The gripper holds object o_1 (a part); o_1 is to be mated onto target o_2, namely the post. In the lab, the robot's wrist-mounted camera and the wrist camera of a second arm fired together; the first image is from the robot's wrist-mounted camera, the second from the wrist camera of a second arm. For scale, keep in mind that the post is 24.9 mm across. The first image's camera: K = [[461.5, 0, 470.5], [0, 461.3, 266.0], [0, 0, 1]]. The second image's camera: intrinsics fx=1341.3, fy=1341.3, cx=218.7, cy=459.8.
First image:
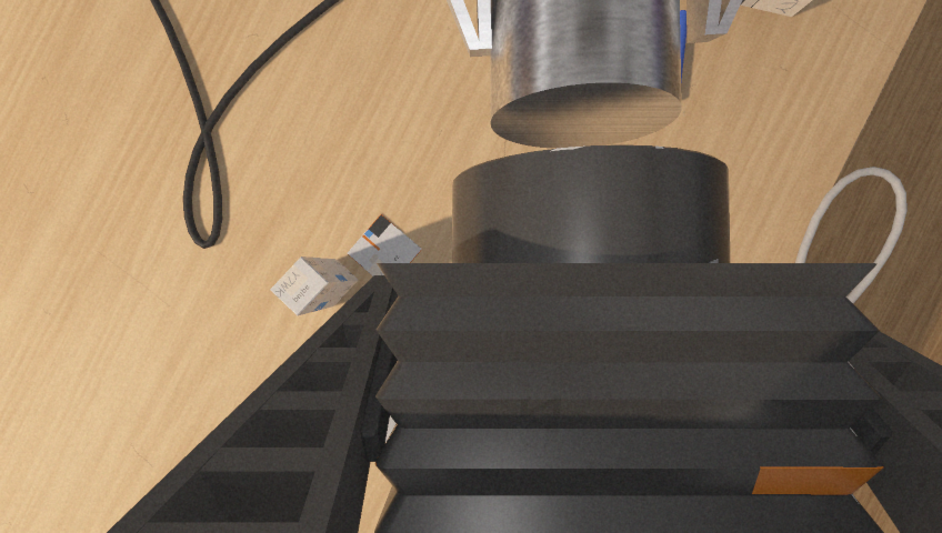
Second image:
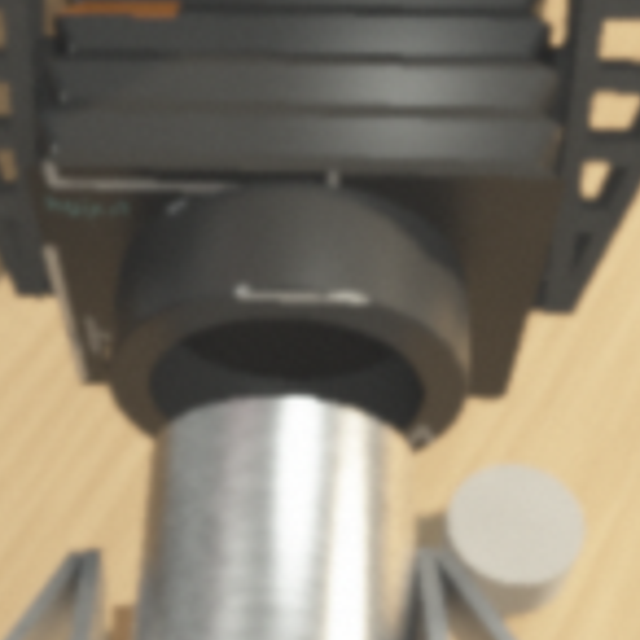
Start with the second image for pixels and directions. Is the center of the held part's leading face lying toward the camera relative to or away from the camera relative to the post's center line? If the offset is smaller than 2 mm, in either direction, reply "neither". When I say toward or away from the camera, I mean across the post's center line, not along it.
neither
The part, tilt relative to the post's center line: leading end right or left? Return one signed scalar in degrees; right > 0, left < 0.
0
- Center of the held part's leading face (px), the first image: [581, 182]
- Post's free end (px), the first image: [581, 122]
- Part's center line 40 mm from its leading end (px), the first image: [583, 479]
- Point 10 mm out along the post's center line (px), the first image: [582, 194]
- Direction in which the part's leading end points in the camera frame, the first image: [0.00, -1.00, 0.04]
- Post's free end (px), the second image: [281, 467]
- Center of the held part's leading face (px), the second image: [285, 395]
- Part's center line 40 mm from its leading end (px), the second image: [301, 88]
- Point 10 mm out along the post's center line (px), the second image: [286, 376]
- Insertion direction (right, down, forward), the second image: [-0.07, 0.88, -0.47]
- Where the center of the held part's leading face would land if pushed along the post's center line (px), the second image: [281, 469]
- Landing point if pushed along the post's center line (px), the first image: [580, 123]
